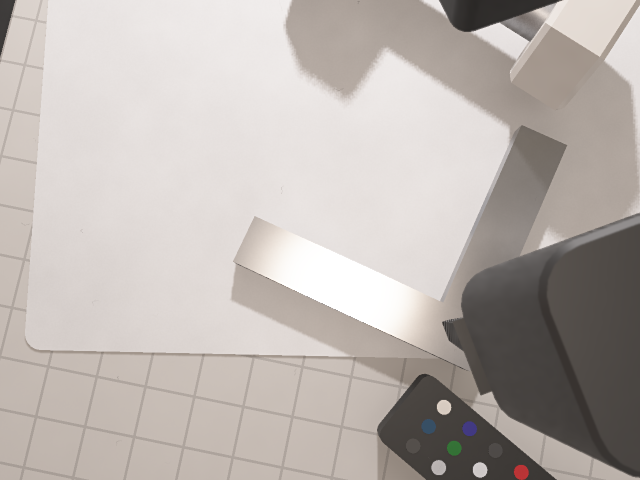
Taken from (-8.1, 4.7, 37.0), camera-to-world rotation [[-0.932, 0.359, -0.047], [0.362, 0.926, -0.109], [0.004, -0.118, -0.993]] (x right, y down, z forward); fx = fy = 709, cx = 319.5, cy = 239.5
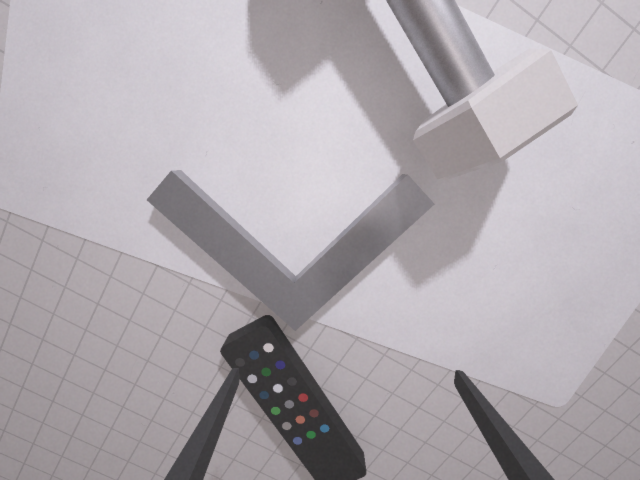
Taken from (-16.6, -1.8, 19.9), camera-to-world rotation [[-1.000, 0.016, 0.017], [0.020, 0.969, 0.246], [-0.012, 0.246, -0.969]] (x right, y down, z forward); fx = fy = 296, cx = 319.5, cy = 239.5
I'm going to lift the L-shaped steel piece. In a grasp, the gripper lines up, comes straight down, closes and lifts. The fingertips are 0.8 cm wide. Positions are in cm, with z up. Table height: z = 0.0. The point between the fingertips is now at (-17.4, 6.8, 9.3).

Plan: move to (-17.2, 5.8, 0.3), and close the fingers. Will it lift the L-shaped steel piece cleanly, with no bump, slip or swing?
No.

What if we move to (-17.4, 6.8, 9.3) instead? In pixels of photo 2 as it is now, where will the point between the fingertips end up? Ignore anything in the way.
(348, 375)

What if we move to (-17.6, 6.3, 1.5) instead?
(341, 288)

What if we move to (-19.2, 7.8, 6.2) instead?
(377, 349)

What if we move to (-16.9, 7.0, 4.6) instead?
(333, 321)
